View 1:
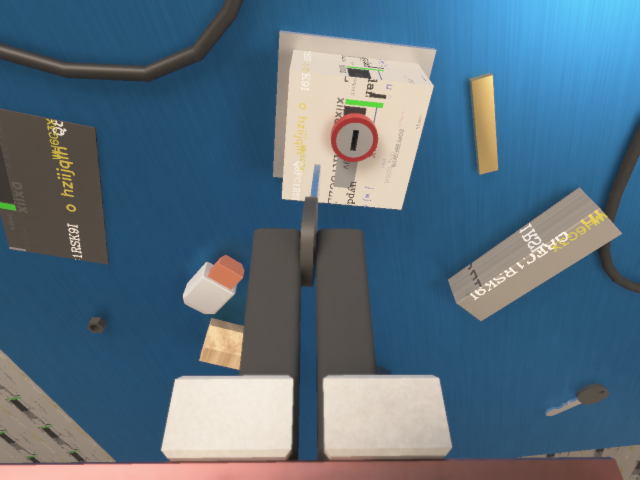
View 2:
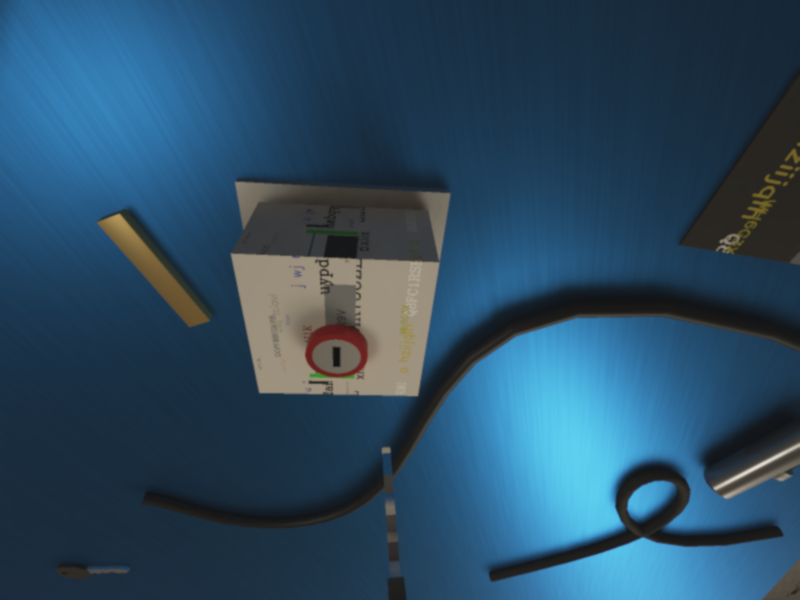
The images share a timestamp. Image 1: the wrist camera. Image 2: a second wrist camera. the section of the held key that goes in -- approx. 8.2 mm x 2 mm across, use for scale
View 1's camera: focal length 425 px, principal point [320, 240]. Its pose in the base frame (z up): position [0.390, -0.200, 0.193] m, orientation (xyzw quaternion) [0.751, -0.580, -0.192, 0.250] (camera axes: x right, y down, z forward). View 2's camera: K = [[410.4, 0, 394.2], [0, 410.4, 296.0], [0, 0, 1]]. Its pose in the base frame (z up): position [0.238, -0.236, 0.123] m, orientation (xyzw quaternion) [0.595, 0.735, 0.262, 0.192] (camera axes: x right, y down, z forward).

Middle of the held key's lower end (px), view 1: [317, 171]
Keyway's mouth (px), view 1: [354, 140]
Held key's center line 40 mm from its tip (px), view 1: [309, 245]
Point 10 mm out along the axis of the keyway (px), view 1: [356, 151]
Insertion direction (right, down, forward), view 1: [0.00, -0.60, 0.80]
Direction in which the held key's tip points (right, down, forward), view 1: [0.05, -0.59, 0.80]
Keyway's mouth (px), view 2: [336, 357]
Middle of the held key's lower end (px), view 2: [386, 450]
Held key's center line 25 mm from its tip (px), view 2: [394, 567]
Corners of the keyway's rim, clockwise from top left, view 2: [332, 346], [340, 346], [340, 367], [333, 366]
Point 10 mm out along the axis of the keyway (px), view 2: [333, 383]
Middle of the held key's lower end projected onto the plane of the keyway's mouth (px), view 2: [384, 359]
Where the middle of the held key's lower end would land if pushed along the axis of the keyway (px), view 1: [318, 135]

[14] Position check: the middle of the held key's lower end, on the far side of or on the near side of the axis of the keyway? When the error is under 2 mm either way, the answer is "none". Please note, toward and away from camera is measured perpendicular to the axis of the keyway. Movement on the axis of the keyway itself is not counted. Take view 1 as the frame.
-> Near side

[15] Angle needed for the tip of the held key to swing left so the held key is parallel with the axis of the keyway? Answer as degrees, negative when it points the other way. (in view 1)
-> 3

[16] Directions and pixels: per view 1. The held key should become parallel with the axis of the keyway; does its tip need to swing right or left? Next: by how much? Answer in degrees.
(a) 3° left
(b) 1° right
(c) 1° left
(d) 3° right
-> a
